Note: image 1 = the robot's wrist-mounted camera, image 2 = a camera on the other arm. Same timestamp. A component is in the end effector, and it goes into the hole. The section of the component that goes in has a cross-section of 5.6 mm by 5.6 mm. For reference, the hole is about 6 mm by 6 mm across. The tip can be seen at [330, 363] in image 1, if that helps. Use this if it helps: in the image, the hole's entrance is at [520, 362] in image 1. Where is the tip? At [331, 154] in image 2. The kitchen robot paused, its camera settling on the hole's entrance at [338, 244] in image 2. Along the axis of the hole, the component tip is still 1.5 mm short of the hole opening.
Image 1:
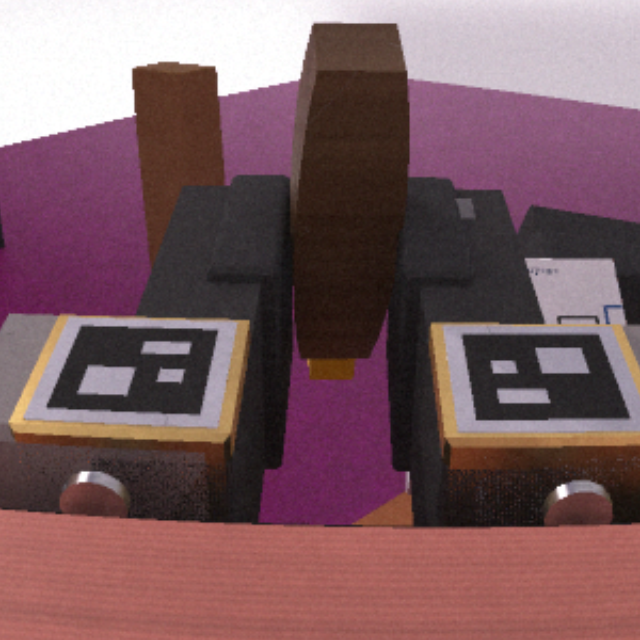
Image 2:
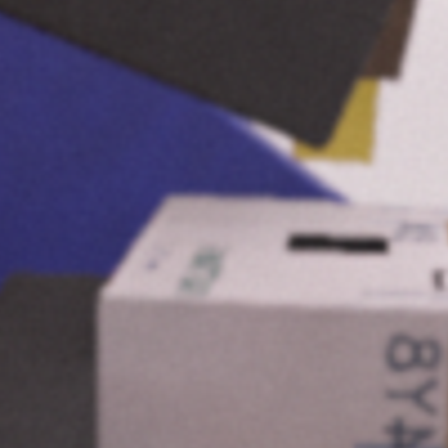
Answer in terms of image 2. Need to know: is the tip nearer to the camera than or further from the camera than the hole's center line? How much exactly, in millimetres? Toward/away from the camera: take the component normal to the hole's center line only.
Further, 25 mm
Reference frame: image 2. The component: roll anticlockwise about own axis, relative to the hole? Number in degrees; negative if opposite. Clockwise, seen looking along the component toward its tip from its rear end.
5
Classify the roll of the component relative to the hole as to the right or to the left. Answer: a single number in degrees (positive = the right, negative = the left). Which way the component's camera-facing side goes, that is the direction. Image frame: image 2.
5
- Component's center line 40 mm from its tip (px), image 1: [351, 123]
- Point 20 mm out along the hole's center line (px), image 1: [545, 266]
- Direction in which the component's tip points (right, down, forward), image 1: [-0.03, 0.70, 0.71]
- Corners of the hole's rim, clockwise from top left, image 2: [289, 232], [390, 236], [389, 256], [283, 251]
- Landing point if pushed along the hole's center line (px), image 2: [330, 175]
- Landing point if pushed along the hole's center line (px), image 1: [330, 369]
